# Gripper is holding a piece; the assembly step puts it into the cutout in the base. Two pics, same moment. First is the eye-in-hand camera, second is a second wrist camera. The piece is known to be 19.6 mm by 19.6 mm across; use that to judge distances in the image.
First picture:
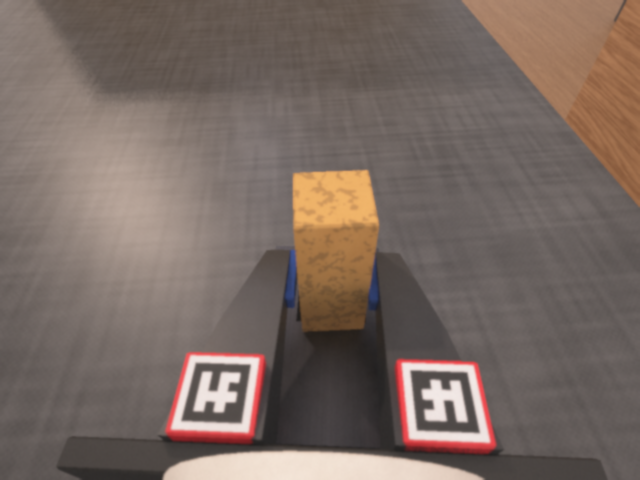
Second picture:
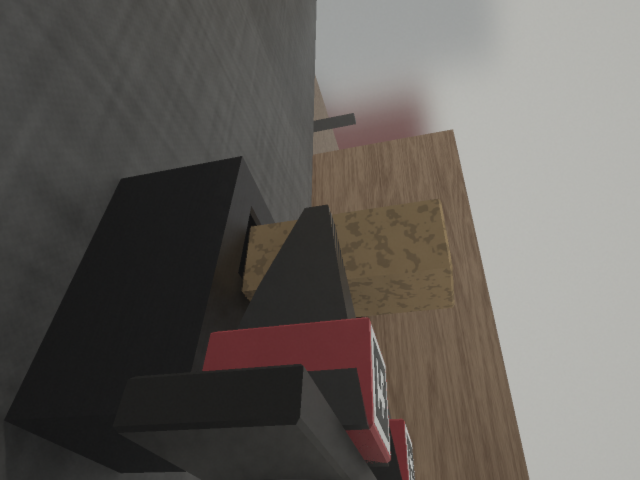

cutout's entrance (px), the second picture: (260, 263)
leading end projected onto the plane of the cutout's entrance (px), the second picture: (258, 277)
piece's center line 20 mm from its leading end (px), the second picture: (330, 268)
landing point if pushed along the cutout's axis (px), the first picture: (331, 304)
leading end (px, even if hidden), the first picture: (331, 304)
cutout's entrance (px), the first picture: (331, 292)

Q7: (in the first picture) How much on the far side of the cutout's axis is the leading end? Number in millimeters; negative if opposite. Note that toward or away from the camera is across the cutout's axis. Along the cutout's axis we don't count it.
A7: -4.8
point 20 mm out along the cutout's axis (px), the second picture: (330, 254)

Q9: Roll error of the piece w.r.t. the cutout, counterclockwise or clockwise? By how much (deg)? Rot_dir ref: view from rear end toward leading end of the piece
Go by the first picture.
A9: 5° counterclockwise

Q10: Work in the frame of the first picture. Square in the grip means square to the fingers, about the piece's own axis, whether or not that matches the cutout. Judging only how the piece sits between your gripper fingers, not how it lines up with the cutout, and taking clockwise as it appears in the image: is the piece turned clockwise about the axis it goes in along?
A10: No

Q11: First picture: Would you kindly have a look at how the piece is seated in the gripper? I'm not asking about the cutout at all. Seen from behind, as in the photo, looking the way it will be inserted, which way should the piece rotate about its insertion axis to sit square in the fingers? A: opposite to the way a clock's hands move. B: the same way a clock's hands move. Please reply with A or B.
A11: B
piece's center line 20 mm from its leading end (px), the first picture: (331, 269)
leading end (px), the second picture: (258, 277)
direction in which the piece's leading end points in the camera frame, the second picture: [-0.97, 0.13, 0.22]
